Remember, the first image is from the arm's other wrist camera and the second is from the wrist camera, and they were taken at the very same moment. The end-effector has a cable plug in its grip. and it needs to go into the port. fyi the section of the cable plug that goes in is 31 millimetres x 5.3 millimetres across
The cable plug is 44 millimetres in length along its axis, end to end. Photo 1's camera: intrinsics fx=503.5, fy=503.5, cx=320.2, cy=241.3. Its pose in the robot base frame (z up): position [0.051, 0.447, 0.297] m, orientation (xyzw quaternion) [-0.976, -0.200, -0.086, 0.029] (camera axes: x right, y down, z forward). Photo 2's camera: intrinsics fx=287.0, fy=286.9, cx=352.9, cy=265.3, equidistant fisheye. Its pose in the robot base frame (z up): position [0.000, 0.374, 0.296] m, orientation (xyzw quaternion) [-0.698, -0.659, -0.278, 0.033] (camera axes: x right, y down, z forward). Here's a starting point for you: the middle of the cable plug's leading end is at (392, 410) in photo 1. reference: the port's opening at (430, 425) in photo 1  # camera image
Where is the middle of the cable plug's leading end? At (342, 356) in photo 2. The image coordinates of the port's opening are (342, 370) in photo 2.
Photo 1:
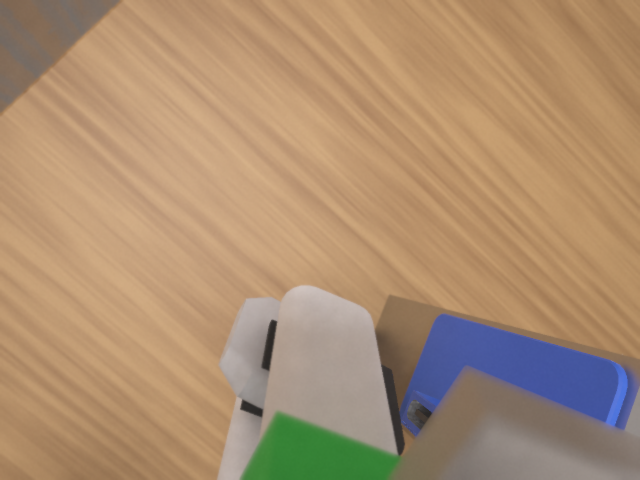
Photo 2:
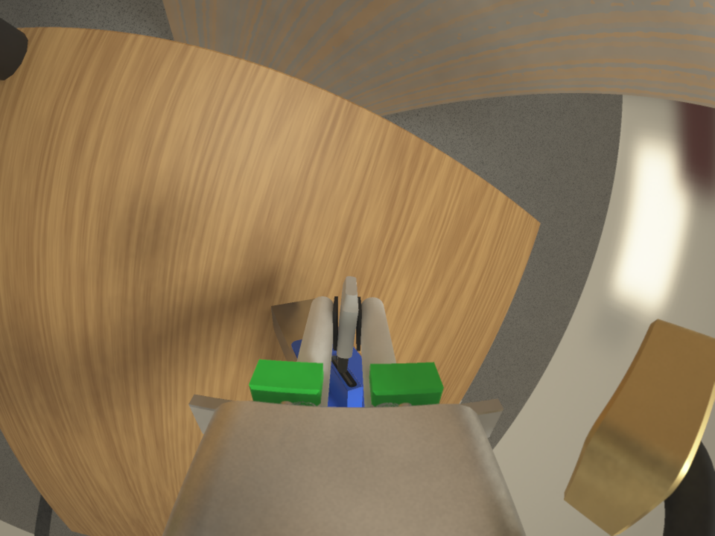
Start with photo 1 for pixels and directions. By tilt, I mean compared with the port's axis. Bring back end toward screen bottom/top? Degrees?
Toward screen bottom, 5°

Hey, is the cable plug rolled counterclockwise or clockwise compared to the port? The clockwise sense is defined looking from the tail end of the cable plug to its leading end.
clockwise

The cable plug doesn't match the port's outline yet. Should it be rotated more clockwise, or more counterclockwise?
It should be rotated more counterclockwise.

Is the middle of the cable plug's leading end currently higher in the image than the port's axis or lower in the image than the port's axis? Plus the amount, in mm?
0 mm

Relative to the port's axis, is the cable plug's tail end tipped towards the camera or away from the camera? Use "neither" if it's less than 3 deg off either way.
neither

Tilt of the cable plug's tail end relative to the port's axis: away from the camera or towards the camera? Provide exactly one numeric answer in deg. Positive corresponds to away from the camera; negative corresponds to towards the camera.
-1
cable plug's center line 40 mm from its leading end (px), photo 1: (250, 337)
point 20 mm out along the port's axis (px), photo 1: (359, 397)
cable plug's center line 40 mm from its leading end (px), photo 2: (350, 292)
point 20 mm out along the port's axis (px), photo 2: (342, 343)
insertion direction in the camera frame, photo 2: [-0.02, 0.94, 0.34]
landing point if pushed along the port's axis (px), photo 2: (342, 370)
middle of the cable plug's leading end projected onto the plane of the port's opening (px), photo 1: (430, 425)

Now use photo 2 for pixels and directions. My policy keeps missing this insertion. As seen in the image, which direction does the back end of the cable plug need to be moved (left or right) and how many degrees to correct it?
Left, 5 degrees
